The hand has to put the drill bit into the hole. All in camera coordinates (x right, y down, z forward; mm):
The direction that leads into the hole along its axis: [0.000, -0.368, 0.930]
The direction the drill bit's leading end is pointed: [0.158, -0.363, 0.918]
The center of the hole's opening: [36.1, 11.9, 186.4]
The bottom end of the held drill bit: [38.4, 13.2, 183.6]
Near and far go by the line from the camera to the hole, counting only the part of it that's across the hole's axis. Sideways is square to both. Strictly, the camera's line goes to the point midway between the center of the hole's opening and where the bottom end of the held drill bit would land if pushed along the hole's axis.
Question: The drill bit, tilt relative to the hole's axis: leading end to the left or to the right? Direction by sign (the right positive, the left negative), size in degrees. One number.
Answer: 8
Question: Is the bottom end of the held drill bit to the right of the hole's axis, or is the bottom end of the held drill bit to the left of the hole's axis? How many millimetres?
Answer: right, 2 mm
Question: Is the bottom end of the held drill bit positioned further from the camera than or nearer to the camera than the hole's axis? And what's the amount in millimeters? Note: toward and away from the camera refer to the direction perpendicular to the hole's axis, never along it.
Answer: further, 1 mm
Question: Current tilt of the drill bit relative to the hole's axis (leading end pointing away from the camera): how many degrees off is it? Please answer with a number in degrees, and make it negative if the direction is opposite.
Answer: 4
